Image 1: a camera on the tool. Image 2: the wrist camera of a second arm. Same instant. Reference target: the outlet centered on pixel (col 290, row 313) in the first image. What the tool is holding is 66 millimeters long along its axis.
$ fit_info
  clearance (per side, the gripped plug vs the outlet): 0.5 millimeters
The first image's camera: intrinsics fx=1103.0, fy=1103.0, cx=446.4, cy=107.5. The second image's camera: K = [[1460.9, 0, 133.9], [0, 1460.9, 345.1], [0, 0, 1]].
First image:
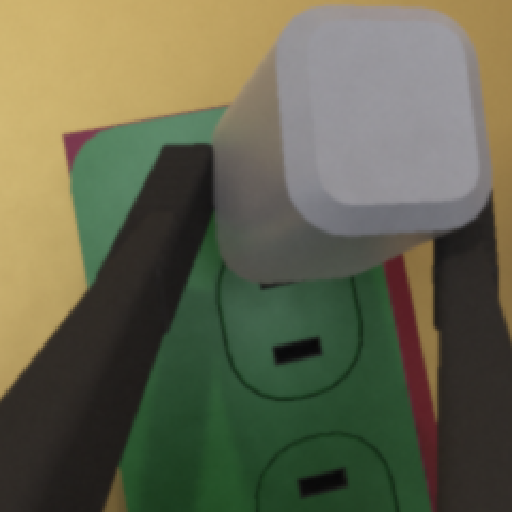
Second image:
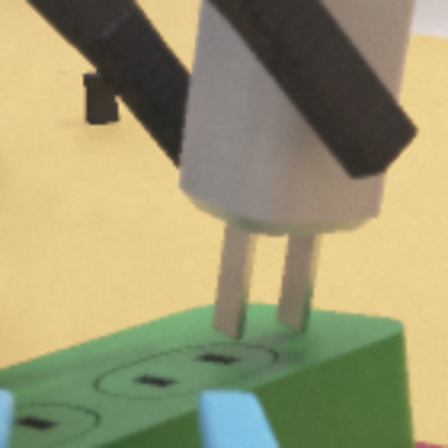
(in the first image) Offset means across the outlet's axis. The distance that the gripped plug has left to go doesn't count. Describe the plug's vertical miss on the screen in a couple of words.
Too far up
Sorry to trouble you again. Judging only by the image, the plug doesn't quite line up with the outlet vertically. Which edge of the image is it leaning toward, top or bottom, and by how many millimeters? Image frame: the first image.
Top, 16 mm
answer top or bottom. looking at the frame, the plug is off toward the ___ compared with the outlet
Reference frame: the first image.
top
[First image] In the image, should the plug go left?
No
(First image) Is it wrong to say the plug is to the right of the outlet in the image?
Yes
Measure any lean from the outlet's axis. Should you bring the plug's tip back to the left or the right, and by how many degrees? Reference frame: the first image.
The right, 11°
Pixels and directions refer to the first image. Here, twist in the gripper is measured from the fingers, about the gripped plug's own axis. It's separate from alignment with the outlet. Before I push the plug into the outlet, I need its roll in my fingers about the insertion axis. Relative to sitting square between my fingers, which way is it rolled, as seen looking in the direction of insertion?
Counterclockwise
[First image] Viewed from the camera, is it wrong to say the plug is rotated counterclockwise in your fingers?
No
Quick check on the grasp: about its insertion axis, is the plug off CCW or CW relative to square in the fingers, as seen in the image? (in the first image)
CCW
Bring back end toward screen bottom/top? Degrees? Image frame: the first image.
Toward screen bottom, 9°
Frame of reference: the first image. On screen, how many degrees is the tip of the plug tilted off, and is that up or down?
9°, down
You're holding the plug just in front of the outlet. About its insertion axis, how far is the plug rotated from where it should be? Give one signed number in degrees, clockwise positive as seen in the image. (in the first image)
+8°
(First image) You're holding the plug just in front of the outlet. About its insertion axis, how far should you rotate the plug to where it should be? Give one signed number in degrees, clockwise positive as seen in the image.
-8°
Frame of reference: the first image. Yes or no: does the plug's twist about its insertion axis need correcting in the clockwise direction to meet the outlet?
No
